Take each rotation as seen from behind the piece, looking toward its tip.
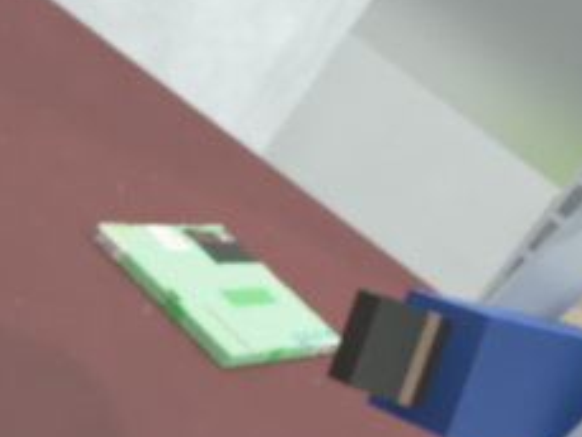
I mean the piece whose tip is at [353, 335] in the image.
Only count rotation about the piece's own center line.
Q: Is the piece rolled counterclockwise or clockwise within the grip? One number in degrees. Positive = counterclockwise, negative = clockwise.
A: -19
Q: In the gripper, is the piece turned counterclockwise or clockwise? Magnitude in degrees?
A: 19° clockwise
